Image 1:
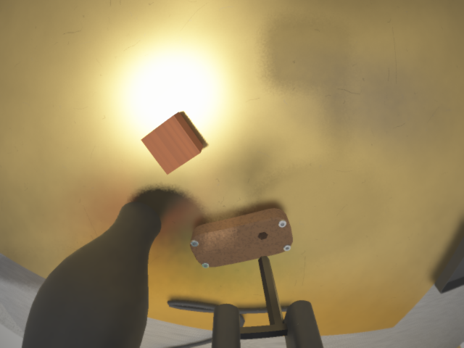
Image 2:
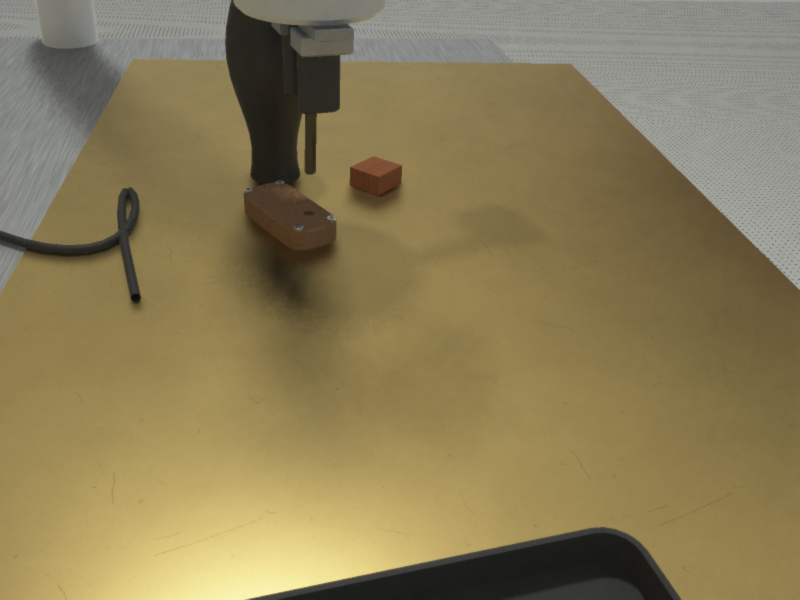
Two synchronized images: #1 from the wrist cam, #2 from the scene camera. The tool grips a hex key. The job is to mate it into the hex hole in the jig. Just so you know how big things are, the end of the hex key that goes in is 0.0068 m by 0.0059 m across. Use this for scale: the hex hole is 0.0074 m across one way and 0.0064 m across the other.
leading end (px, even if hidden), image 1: (263, 259)
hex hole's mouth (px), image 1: (262, 235)
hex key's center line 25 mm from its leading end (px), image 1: (270, 291)
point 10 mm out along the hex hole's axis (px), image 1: (264, 245)
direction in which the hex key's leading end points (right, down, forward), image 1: [-0.04, -0.38, 0.93]
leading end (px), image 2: (310, 172)
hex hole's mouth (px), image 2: (308, 213)
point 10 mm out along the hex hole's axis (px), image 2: (308, 198)
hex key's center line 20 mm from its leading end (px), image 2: (310, 141)
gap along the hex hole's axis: 25 mm
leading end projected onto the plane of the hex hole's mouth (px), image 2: (310, 211)
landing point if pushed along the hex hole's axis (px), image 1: (259, 233)
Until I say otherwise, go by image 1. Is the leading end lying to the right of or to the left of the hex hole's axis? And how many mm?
2 mm left
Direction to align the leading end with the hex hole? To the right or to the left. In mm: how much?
2 mm right
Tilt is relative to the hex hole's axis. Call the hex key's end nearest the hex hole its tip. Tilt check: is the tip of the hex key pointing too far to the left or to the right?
left
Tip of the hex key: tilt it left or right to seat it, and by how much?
Right by 2.3°
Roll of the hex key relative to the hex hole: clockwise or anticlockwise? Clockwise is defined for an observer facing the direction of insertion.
clockwise
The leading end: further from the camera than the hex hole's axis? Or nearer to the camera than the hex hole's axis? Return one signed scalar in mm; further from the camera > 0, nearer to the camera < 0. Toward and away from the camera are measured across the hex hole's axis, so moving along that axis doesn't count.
-2
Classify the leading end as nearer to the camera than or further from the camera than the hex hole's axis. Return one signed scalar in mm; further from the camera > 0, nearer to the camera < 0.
-2
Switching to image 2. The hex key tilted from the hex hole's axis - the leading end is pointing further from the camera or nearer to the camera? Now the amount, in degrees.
1.8° further
